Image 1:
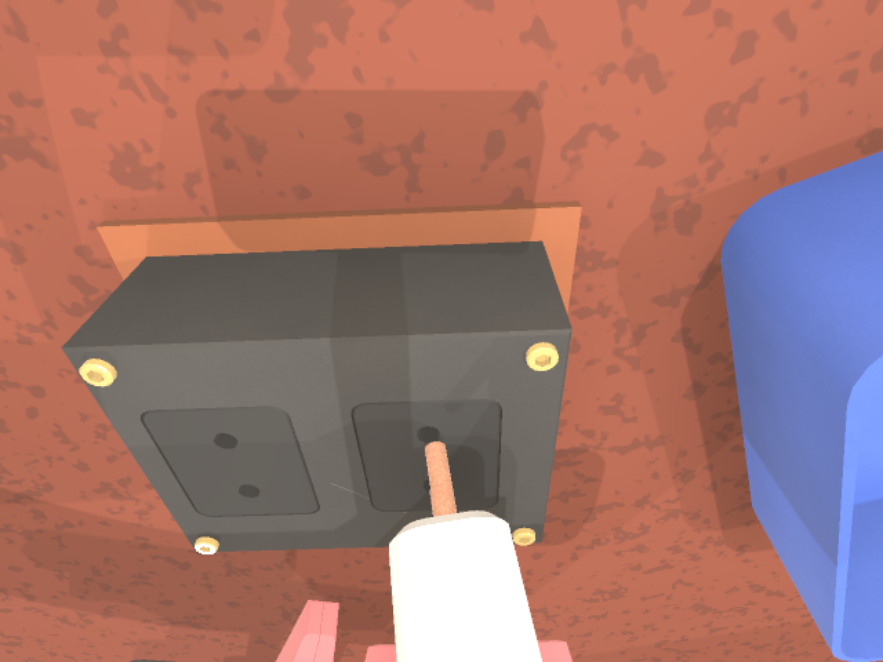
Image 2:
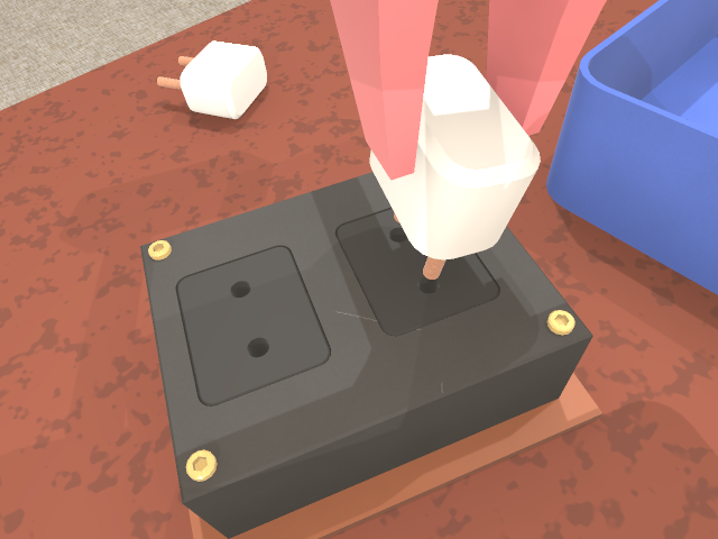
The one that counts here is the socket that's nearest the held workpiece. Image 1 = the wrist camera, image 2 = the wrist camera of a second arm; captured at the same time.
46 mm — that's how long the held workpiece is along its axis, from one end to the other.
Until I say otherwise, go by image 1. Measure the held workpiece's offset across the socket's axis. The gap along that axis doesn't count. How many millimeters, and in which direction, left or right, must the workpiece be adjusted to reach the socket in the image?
1.4 mm, left
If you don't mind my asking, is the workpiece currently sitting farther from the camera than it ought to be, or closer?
closer
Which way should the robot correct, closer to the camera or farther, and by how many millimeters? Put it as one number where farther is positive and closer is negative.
+1.8 mm
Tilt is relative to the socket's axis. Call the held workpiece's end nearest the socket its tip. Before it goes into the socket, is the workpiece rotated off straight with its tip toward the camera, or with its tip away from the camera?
It's rotated with its tip toward the camera.
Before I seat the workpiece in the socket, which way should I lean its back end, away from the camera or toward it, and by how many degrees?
Toward the camera, by 7 degrees.
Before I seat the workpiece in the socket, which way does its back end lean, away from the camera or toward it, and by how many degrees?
Away from the camera, by 7 degrees.
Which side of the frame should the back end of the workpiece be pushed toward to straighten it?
Left
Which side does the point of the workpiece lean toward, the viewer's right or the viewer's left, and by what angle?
The viewer's left, 8°
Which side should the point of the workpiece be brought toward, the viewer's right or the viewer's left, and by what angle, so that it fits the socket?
The viewer's right, 8°
